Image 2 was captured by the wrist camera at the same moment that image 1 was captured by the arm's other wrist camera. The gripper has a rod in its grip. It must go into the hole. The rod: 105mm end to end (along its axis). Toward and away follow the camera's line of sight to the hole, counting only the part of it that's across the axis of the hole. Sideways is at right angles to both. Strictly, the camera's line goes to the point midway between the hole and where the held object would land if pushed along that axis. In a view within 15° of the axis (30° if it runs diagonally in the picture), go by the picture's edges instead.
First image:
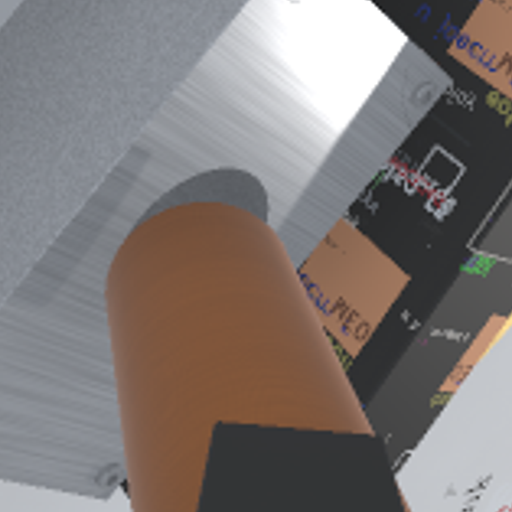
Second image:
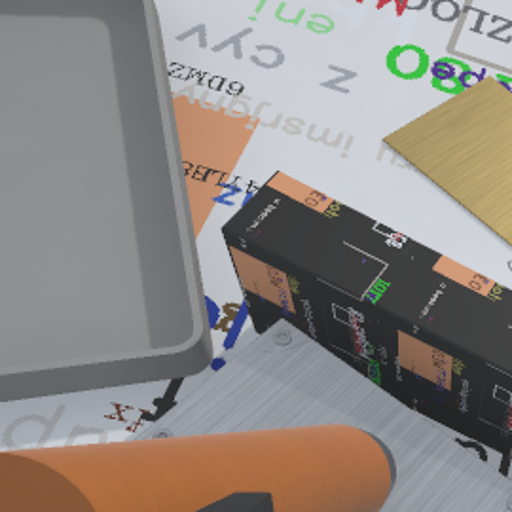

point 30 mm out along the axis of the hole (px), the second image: (332, 426)
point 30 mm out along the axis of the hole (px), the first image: (308, 367)

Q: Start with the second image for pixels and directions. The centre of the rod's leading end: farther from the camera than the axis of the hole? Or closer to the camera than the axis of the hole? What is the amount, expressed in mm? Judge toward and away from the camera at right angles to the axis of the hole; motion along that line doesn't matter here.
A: 5 mm closer

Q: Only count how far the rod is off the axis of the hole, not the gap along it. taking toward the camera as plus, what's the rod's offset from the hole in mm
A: +5 mm
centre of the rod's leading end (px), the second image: (337, 477)

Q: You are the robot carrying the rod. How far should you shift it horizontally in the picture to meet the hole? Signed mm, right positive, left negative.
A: +1 mm

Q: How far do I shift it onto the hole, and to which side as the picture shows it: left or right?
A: 1 mm to the right
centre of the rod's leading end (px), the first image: (200, 290)
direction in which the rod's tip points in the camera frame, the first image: [-0.18, -0.29, 0.94]
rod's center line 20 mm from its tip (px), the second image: (303, 485)
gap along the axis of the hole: 10 mm
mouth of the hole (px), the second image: (342, 473)
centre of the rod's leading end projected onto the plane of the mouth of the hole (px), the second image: (340, 490)
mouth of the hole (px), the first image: (194, 244)
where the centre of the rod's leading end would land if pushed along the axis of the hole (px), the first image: (166, 252)

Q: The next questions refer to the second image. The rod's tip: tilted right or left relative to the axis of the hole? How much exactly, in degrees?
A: 23 deg right

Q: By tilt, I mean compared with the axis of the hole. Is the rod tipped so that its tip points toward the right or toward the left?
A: Its tip points toward the right.
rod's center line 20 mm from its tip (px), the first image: (218, 352)

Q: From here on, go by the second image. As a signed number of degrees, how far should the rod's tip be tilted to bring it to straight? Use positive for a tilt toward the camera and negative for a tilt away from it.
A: +24°
